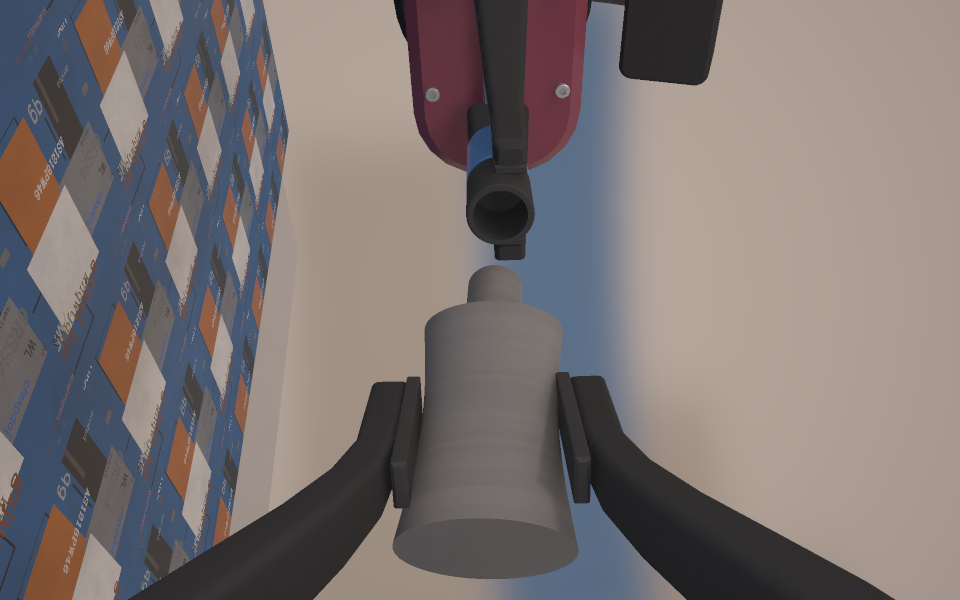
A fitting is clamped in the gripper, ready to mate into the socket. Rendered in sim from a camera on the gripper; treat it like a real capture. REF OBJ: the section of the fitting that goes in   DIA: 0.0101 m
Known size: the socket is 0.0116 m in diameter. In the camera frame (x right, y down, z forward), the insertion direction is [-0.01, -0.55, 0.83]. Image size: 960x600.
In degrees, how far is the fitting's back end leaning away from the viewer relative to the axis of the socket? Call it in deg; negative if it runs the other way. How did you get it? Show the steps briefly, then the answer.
Leading end at (495, 285)
50 mm back along its center line: (486, 511)
If it were straight, that would be at (505, 489)
The difference has a component of 22.4 px away from the viewer
At about 5.05 px/mm, that's 22.4 / 5.05 = 4.4 mm
Its back end leans asin(4.4 / 50) = 5° that way, so its leading end points toward the viewer
Answer: 5
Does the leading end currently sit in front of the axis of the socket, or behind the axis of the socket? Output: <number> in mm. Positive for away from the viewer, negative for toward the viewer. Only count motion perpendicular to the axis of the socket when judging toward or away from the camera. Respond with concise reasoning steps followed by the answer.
Leading end at (495, 285), socket at (500, 215)
Gap along the axis ≈ 20.5 mm
Pushed straight in, it lands at (492, 233)
Its miss has a component of 16.8 px away from the viewer
Scale that way ≈ 4.2 px/mm
Offset = 16.8 / 4.2 = 4.0 mm
Answer: 4.0
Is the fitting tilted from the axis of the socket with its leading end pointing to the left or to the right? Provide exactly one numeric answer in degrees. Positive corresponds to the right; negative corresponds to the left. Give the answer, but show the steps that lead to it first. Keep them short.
Leading end at (495, 285)
50 mm back along its center line: (486, 511)
If it were straight, that would be at (505, 489)
The difference has a component of 20.7 px to the left
At about 7.44 px/mm, that's 20.7 / 7.44 = 2.8 mm
Its back end leans asin(2.8 / 50) = 3° that way, so its leading end points to the right
Answer: 3
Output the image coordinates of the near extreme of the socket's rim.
(499, 190)
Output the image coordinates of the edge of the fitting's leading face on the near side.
(493, 265)
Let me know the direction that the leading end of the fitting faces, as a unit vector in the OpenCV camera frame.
[0.04, -0.63, 0.78]
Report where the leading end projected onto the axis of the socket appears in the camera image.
(504, 266)
